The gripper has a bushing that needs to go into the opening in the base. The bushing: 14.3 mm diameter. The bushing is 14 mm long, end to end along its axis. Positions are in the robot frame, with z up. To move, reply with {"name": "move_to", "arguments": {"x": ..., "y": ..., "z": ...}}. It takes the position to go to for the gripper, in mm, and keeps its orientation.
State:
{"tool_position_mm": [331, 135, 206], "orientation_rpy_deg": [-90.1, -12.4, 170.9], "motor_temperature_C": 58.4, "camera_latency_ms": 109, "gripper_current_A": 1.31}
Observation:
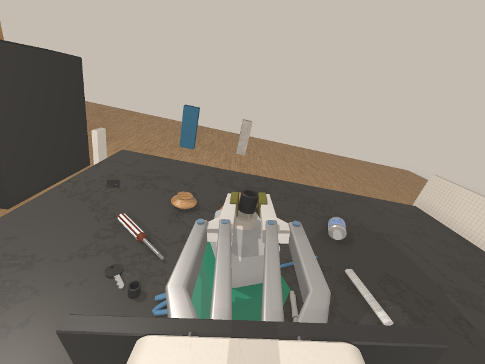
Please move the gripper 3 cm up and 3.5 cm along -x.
{"name": "move_to", "arguments": {"x": 296, "y": 135, "z": 236}}
